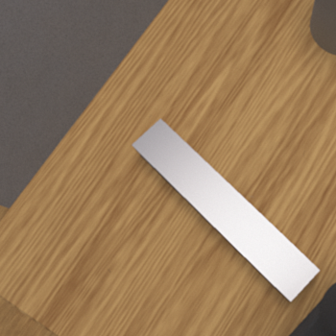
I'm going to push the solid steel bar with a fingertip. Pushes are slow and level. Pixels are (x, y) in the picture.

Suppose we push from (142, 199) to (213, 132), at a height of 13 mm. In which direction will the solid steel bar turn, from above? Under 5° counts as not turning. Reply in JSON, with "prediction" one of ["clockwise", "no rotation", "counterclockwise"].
{"prediction": "clockwise"}
